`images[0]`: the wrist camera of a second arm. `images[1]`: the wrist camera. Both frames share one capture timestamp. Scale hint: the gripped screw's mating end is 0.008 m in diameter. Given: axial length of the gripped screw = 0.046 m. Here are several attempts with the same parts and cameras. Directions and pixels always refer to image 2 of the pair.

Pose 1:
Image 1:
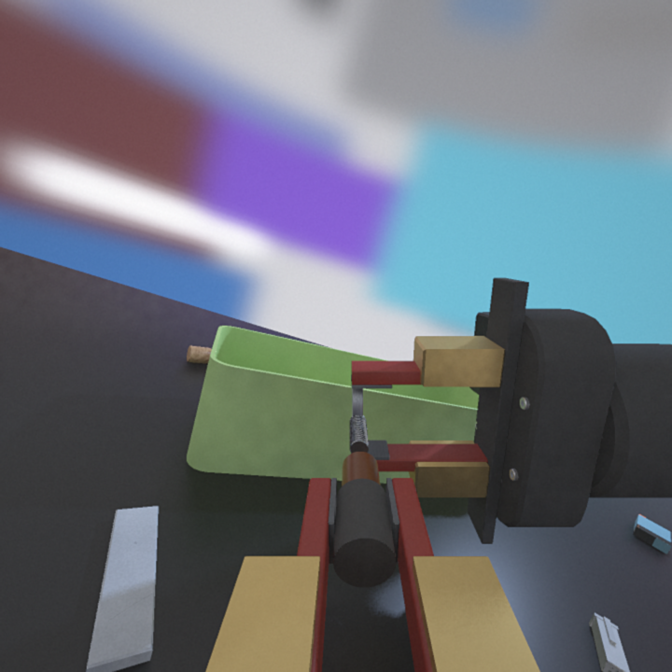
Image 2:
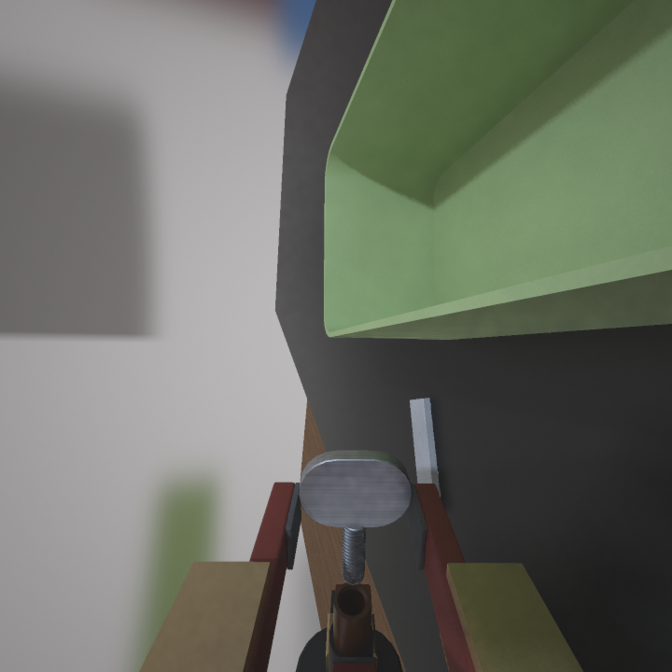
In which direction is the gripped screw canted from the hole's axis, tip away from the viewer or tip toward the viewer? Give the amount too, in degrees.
0°
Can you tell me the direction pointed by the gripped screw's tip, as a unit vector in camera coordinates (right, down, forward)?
[-0.02, 0.97, 0.24]

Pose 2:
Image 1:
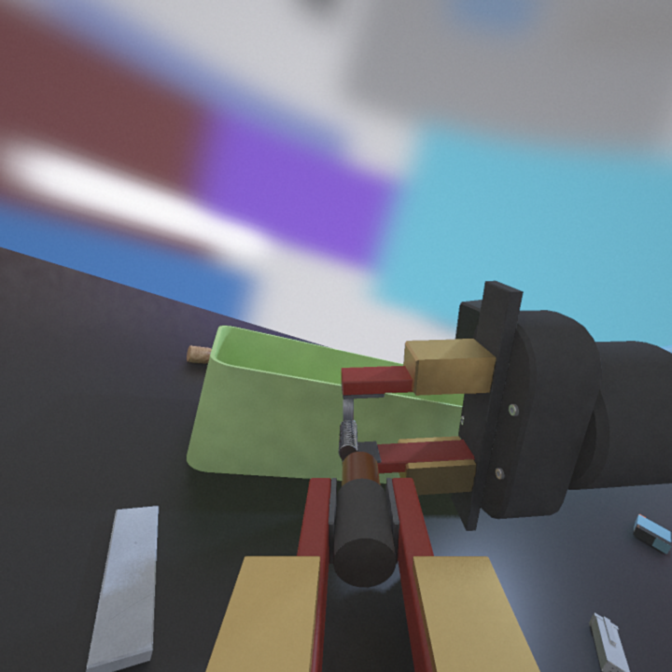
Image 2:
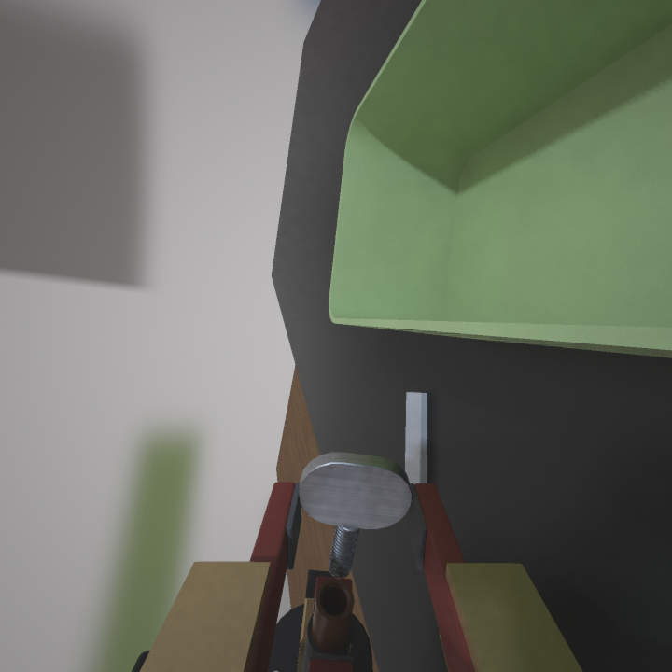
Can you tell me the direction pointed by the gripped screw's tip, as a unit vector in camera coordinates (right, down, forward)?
[-0.16, 0.93, 0.32]
